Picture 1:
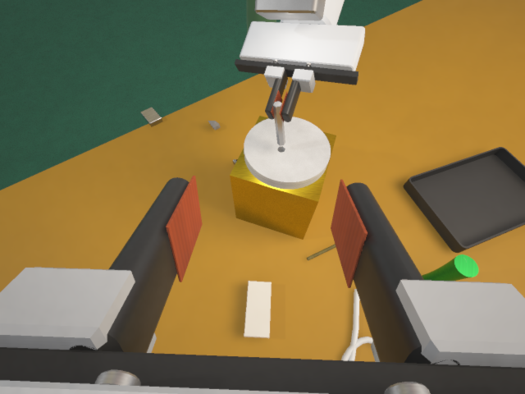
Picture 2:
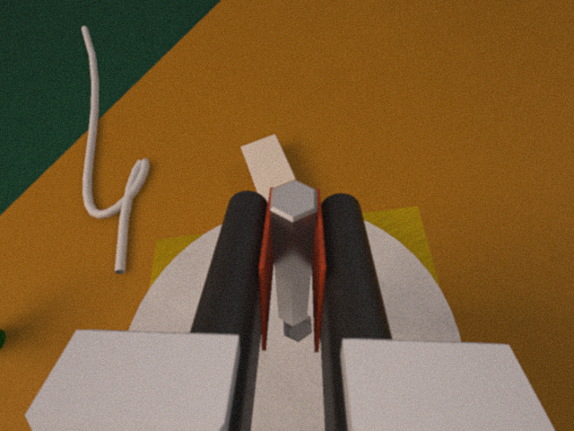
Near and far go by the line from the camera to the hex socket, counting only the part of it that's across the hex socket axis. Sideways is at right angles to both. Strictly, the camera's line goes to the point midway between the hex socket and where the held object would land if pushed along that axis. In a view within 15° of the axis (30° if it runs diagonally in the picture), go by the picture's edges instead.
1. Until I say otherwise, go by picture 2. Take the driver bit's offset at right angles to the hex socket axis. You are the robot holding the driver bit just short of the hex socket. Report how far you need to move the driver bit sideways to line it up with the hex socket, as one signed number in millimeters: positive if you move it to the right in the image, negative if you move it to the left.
-0.6 mm

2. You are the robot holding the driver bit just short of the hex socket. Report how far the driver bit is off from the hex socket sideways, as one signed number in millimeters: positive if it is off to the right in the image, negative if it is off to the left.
+0.6 mm

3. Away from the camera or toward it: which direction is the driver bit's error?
Away from the camera.

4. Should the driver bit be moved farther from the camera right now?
No

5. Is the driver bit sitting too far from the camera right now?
Yes

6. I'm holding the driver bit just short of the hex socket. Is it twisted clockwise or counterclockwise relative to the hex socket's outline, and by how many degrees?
Clockwise, 5.0 degrees.

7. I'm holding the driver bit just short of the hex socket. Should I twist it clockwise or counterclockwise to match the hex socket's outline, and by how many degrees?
Counterclockwise, 5.0 degrees.

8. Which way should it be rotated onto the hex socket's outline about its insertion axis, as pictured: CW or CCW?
CCW

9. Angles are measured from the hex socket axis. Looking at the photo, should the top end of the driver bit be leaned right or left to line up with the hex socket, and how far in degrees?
Left, 8.7°

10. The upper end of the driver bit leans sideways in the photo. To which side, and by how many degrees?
Right, 8.7°

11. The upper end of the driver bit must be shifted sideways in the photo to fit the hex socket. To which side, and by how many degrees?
Left, 8.7°
